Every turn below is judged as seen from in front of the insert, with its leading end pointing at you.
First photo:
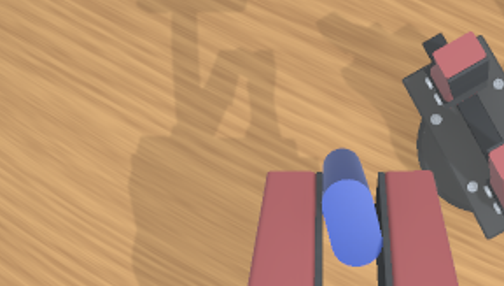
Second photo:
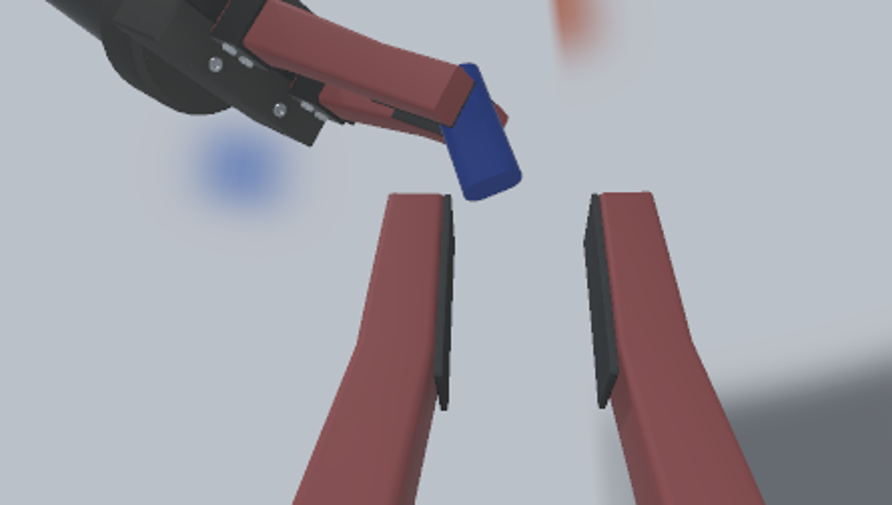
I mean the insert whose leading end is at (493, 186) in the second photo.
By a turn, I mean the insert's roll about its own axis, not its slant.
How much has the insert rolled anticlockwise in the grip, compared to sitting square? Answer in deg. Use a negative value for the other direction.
-14
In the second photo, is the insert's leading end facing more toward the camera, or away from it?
Toward
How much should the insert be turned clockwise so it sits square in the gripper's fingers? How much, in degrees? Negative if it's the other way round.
-14
